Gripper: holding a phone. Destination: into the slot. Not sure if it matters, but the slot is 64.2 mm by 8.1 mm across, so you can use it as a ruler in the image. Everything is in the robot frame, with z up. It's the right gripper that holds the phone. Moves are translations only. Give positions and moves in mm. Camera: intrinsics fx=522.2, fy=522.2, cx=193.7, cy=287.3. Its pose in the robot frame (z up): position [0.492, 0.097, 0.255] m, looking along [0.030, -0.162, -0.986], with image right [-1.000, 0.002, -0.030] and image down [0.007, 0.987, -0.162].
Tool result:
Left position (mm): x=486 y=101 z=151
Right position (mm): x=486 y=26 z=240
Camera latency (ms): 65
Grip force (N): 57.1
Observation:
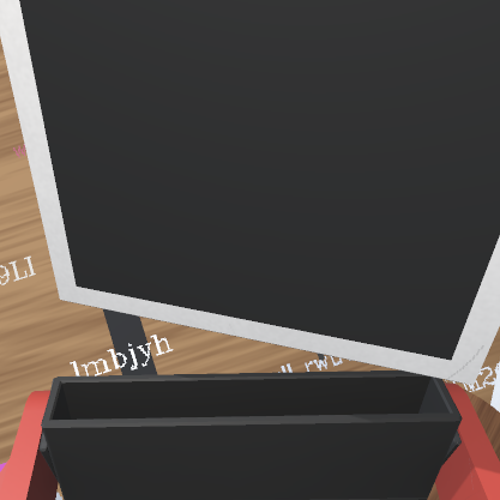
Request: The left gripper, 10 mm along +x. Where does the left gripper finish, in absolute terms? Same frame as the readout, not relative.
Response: x=496 y=101 z=151
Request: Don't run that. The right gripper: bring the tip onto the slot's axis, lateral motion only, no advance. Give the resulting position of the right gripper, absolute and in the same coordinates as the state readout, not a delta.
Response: x=486 y=28 z=242
